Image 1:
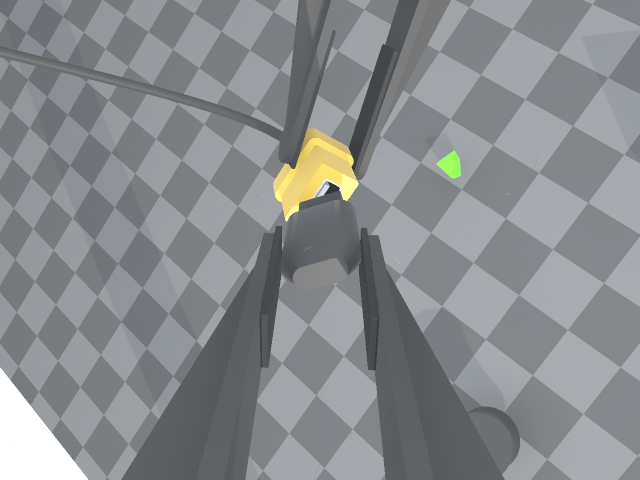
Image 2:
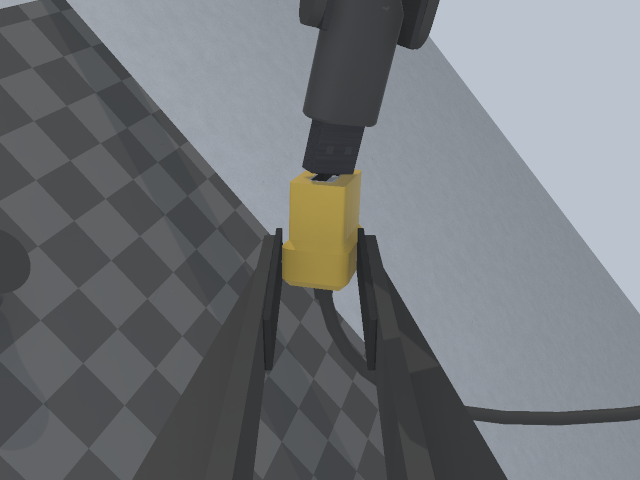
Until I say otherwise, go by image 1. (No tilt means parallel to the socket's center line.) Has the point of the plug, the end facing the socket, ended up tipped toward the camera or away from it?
Away from it
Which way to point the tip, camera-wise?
Toward the camera.
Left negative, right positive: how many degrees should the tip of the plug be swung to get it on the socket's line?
-7°
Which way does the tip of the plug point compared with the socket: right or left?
Right
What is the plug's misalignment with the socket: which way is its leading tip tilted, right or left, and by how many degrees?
Right, 7 degrees
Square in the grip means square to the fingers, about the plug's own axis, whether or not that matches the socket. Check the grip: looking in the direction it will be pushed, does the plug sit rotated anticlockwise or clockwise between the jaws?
It sits rotated anticlockwise between the jaws.
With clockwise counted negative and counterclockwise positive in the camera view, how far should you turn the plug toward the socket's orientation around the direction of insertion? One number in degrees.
+40°
